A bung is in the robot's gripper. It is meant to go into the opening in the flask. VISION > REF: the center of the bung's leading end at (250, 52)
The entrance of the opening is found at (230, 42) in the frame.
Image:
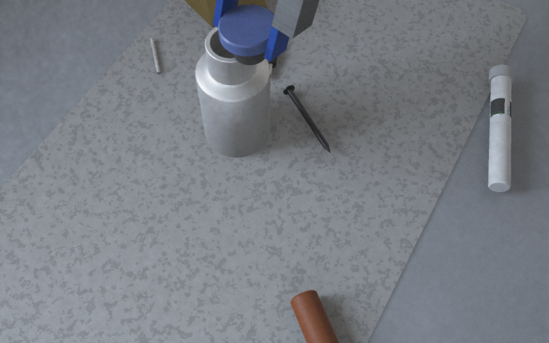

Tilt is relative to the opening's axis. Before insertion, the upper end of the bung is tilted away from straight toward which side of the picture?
Left

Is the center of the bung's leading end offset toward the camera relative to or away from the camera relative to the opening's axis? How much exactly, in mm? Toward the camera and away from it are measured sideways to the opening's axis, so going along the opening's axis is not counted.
10.7 mm toward

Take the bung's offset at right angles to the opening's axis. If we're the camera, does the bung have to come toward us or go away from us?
away from us
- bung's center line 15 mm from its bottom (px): (248, 35)
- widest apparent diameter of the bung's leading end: 34 px
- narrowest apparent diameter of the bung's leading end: 26 px
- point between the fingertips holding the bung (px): (248, 38)
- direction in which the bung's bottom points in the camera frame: [0.04, 0.51, 0.86]
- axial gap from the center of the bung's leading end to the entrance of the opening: 1.9 mm
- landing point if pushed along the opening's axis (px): (250, 54)
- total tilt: 3.7°
